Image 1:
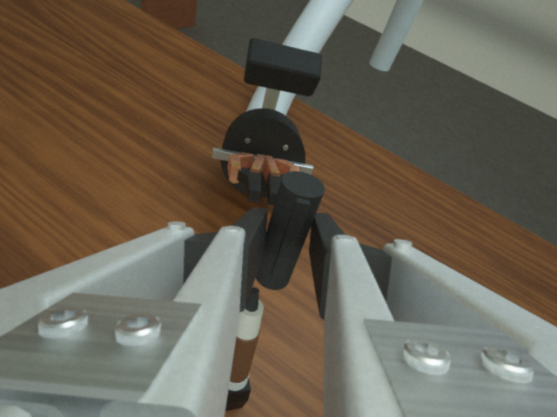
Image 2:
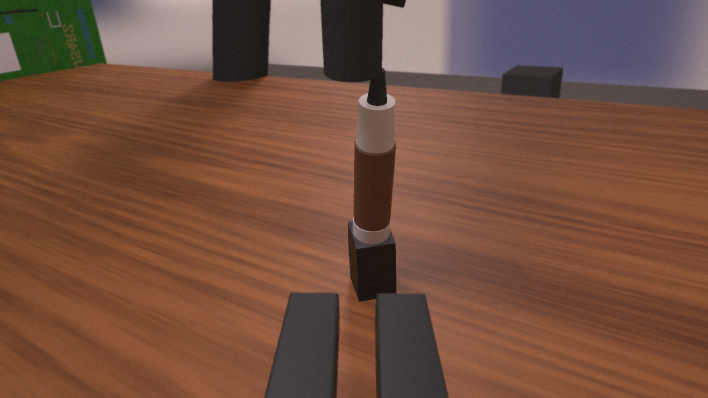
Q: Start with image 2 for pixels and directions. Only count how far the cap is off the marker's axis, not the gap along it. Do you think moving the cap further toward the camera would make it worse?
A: Yes
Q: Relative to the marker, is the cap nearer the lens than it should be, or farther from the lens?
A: Nearer
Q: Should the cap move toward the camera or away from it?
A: away
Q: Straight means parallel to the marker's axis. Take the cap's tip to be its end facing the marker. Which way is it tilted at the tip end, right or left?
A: right
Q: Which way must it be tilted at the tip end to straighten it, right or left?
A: left
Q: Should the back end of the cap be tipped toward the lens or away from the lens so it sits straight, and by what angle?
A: Toward the lens, 7°
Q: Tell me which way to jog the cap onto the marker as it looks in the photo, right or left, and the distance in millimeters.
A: Right, 7.9 millimeters
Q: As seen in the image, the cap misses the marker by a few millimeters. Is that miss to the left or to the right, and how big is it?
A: To the left, 7.9 mm
